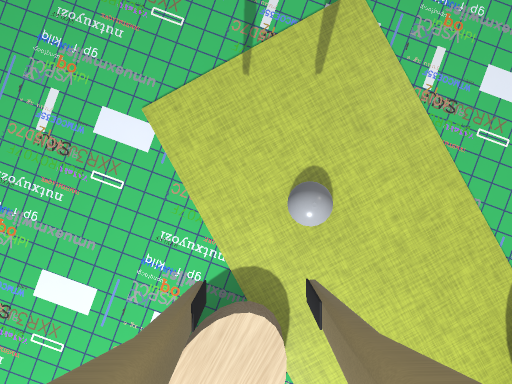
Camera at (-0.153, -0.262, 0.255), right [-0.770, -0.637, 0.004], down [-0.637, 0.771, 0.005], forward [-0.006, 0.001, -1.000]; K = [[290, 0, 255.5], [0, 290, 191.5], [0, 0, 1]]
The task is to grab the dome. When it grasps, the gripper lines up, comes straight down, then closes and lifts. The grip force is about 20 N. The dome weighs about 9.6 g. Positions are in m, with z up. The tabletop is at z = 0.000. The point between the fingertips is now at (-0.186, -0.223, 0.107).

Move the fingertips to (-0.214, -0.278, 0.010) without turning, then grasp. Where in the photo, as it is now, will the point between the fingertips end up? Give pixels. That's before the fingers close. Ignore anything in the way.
(322, 221)

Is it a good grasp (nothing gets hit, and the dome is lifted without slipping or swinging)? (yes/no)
no

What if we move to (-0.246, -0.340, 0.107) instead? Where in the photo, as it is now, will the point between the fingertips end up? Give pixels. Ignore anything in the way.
(492, 187)

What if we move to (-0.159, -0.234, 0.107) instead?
(229, 239)

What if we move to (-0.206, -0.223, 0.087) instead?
(282, 300)

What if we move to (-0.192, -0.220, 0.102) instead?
(260, 297)
